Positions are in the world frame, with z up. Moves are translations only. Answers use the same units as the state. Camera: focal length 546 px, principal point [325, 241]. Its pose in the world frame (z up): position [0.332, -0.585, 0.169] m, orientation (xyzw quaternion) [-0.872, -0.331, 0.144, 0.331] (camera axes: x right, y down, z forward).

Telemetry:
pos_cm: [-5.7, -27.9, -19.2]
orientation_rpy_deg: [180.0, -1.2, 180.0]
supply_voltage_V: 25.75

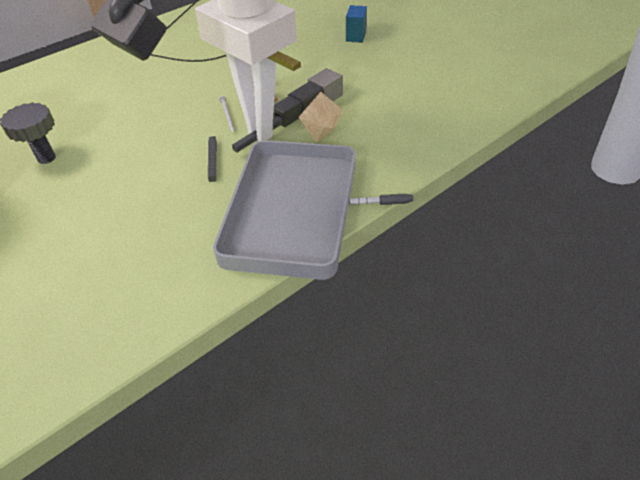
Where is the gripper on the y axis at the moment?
-27.9 cm
